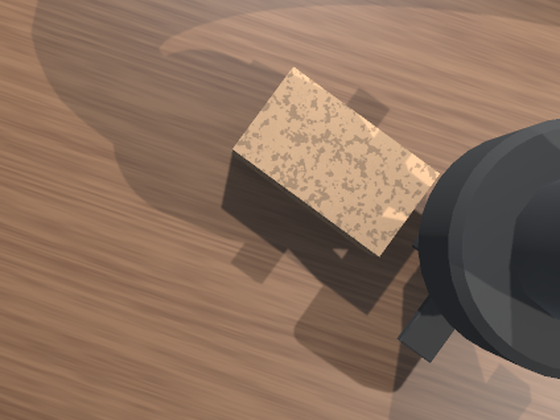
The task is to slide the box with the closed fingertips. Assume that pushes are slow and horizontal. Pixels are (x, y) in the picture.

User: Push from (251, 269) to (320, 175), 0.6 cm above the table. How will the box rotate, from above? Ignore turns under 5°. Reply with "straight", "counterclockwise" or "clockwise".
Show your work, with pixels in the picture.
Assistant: In the picture, it goes mostly up.
The center of mass is at (332, 163).
The push's line passes through the center of mass.
Pushing up, through the center of mass, slides it with almost no turn.
Answer: straight
